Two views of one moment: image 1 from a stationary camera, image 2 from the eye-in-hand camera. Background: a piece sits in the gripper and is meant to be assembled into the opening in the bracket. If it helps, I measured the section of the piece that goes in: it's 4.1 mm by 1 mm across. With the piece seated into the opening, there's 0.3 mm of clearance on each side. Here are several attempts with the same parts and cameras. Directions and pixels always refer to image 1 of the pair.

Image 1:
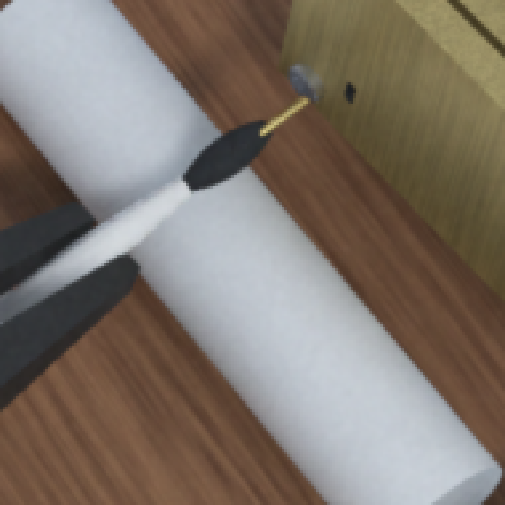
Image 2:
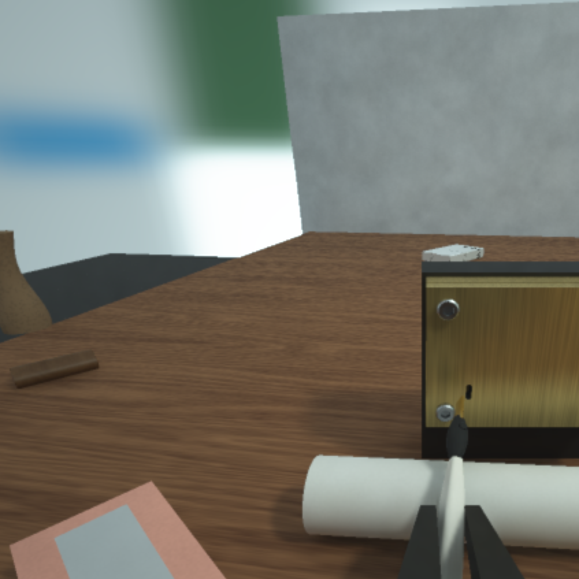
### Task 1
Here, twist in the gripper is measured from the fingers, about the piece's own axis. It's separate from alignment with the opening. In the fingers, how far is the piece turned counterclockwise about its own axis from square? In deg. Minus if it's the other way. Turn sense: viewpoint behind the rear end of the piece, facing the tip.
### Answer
-23
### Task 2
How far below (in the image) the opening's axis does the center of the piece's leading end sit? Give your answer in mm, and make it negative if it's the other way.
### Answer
-2.8
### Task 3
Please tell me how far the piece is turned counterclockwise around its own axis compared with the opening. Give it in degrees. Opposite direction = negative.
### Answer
-24
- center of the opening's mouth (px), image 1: (349, 92)

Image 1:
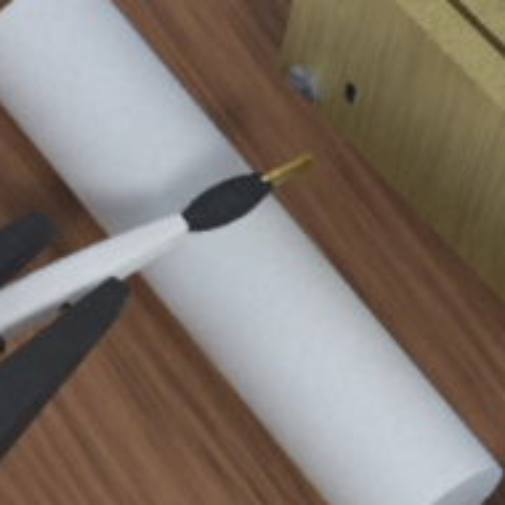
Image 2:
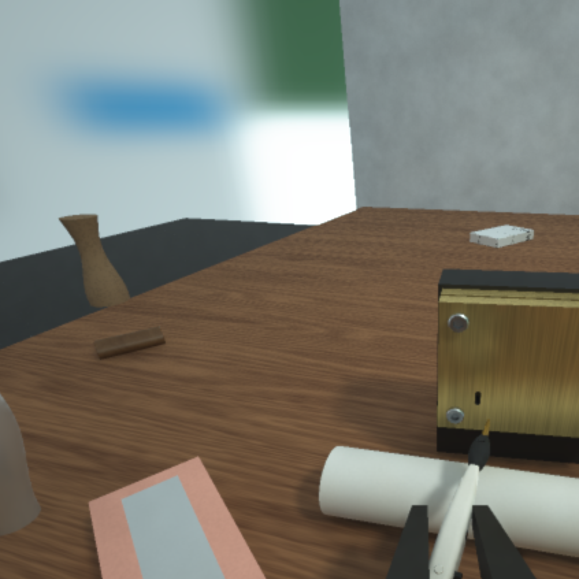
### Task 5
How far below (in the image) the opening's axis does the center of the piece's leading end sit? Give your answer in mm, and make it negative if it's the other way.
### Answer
3.7
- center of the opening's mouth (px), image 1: (349, 92)

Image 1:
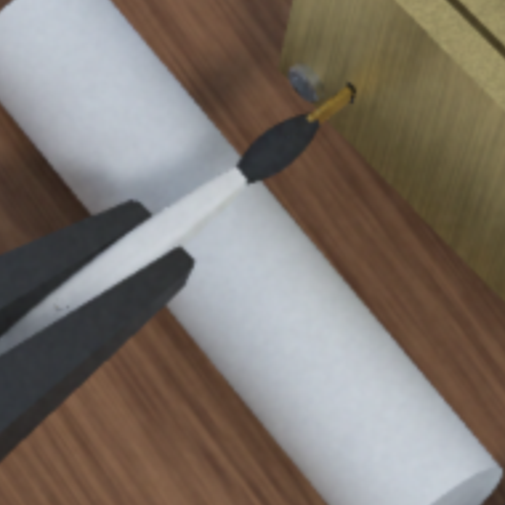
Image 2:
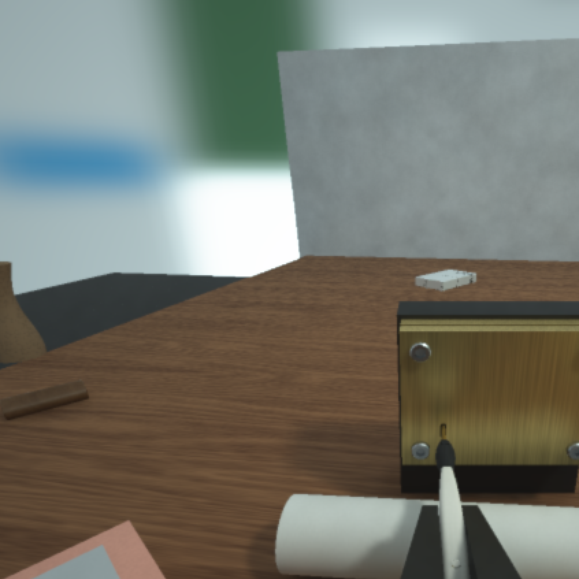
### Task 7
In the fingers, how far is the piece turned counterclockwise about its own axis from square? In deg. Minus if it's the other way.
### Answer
0
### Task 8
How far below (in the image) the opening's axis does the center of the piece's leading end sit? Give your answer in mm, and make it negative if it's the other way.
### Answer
0.0
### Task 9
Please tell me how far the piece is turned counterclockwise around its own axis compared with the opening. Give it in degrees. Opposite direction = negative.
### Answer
0
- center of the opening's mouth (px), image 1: (349, 92)

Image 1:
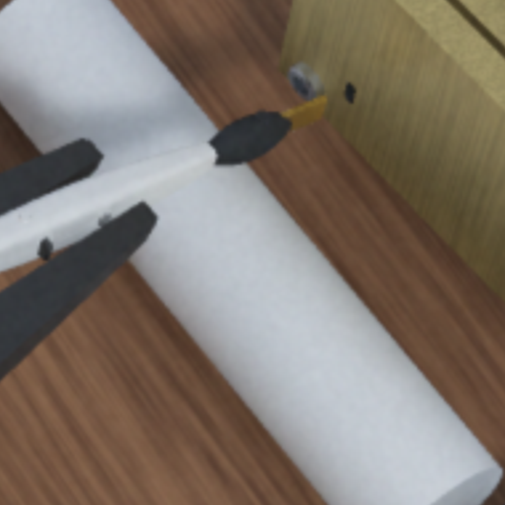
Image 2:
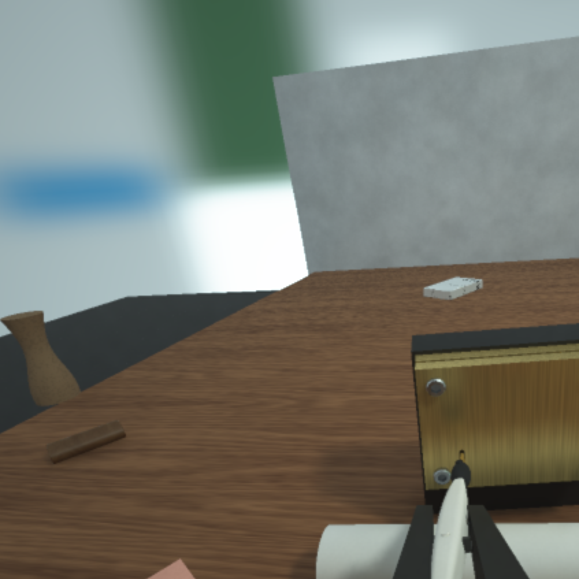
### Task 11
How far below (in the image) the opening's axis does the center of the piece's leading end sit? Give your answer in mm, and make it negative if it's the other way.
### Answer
-0.7
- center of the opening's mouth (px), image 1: (349, 92)

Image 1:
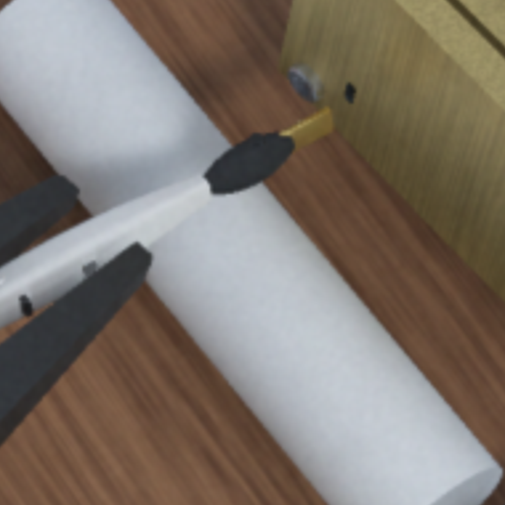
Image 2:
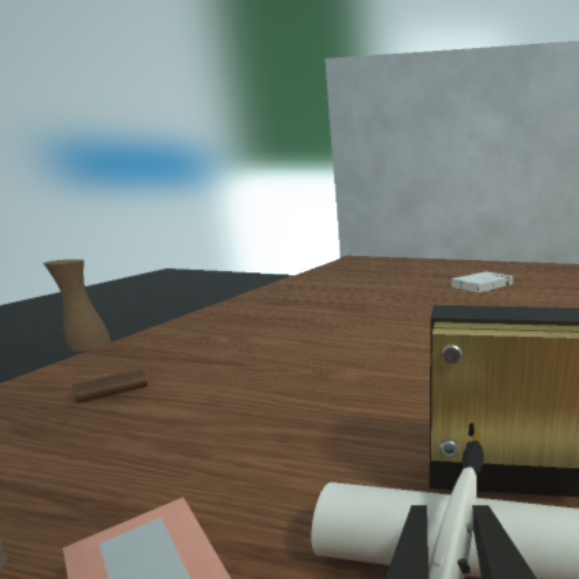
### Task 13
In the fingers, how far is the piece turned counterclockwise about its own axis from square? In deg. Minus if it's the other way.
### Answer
24
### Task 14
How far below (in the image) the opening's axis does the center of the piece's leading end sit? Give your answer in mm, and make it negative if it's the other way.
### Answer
1.1
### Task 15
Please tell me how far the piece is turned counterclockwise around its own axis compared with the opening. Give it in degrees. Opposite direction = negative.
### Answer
24
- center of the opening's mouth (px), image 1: (349, 92)
